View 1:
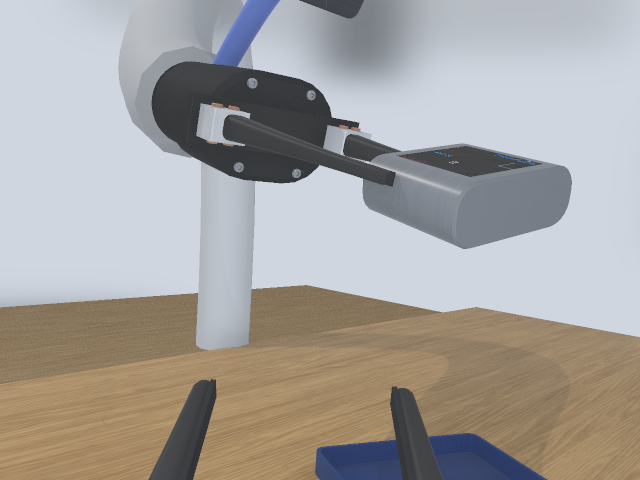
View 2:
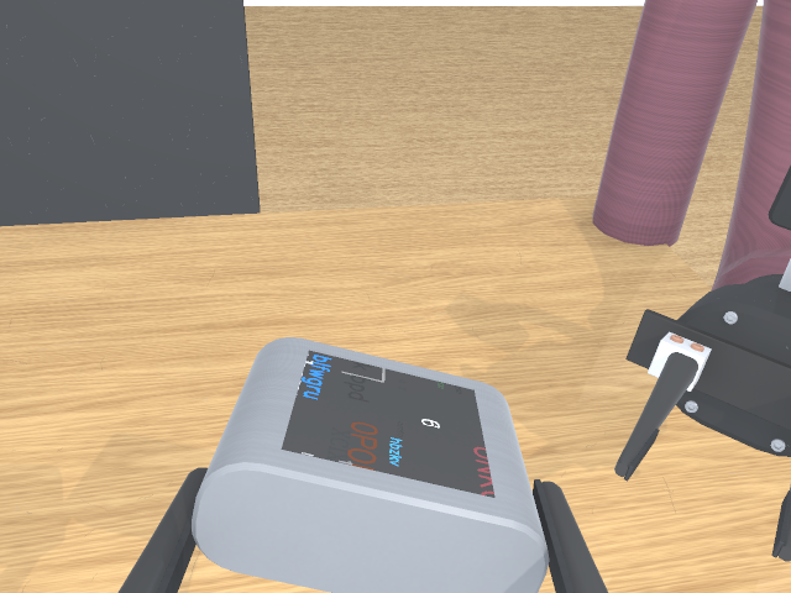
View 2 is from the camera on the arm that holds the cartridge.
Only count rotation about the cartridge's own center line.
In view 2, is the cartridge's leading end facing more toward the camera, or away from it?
Away
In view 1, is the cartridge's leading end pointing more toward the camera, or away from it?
Toward
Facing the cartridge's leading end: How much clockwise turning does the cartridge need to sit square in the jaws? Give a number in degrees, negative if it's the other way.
+13
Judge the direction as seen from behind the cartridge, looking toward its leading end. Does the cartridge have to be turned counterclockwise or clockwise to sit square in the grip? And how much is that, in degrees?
Counterclockwise, 13°
